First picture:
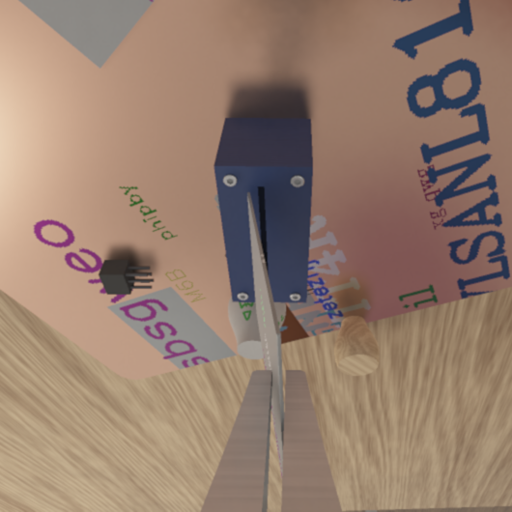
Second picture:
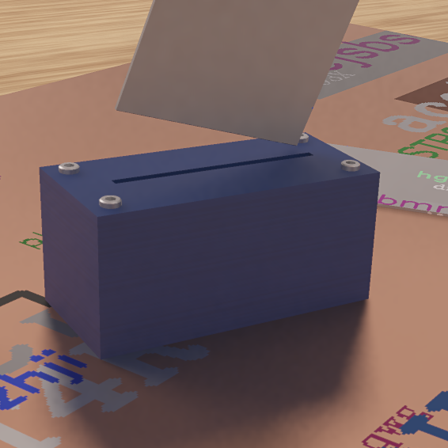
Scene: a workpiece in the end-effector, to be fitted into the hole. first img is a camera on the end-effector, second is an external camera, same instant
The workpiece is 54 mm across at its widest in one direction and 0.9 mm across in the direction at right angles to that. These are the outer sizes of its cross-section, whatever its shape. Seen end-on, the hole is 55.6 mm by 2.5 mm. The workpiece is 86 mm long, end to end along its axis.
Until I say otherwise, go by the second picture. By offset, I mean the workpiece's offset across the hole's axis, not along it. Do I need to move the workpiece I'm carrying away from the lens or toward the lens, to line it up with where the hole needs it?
I need to move it toward the lens.
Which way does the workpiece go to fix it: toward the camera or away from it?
Toward the camera, 3 mm.
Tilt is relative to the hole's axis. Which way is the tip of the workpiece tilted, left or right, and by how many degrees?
Left, 19 degrees
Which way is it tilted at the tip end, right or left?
left
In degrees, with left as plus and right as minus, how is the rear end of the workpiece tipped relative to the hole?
-19°
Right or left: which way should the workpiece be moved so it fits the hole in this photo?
right
